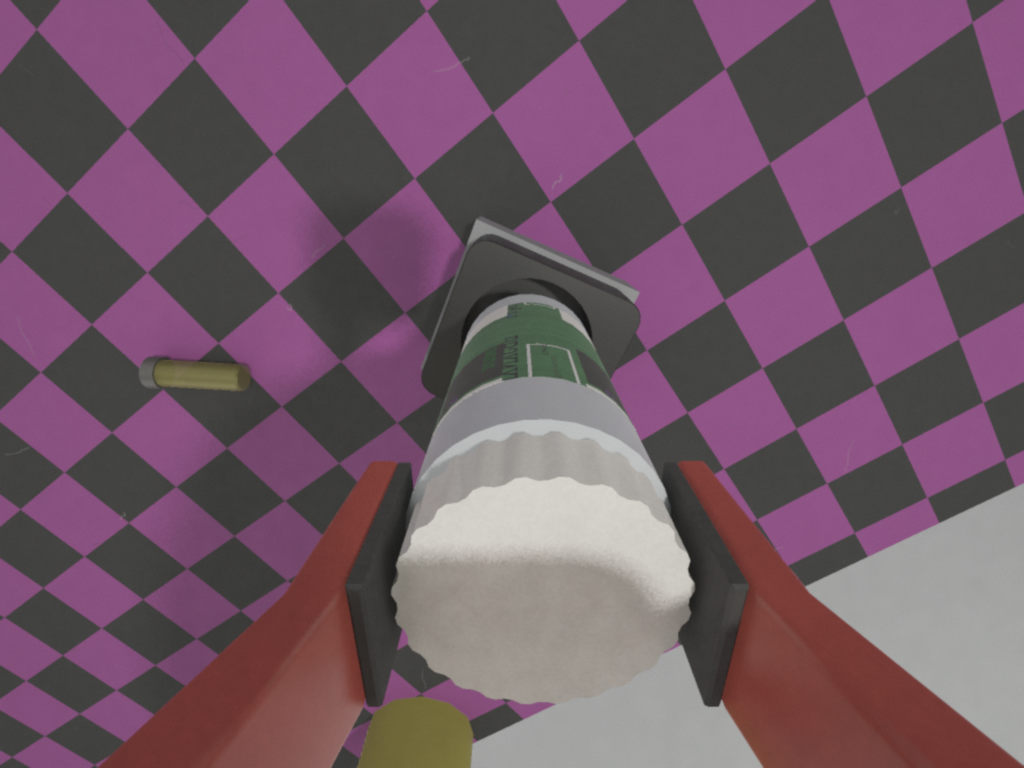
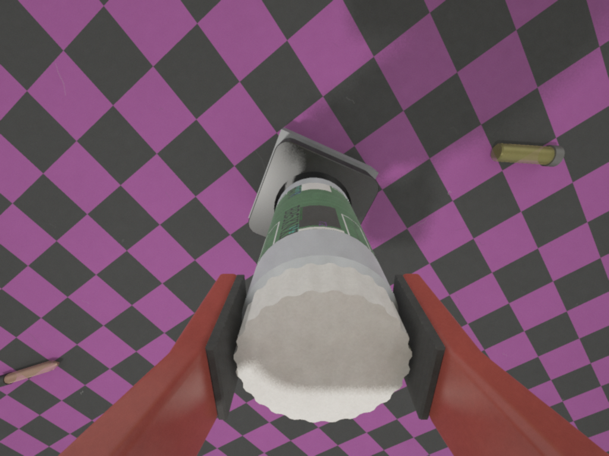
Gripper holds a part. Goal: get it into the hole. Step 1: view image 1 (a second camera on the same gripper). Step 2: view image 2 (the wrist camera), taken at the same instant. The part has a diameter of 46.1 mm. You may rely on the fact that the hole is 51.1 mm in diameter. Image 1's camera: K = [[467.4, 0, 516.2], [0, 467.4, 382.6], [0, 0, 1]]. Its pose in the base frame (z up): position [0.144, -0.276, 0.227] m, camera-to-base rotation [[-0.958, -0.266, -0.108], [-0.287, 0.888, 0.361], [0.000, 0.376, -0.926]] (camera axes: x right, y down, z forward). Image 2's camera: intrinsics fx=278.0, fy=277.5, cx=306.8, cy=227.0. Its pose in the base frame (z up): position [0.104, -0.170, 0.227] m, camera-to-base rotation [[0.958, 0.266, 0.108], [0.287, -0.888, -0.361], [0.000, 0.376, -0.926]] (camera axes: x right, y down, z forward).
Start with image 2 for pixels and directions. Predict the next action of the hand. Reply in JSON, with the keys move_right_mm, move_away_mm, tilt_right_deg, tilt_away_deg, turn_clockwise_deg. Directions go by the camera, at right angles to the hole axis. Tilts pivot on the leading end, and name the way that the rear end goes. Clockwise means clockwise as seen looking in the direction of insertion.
{"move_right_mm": -0.1, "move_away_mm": 1.1, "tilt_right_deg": 0, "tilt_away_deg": 0, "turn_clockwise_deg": 0}
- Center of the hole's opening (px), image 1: (526, 344)
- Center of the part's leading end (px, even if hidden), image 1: (527, 355)
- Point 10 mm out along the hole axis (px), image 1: (527, 352)
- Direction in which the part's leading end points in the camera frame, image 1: [0.00, -0.38, 0.93]
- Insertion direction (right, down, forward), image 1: [0.00, -0.38, 0.93]
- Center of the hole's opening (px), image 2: (312, 210)
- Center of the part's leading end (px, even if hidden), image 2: (313, 213)
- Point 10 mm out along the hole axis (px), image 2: (313, 215)
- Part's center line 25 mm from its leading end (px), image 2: (314, 228)
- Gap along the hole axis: 9.5 mm
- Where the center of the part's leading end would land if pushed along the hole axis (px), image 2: (312, 208)
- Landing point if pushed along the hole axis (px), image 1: (526, 347)

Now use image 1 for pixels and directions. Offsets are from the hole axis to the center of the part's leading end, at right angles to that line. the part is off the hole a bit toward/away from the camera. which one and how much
away, 1.1 mm

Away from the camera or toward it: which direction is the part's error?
Away from the camera.
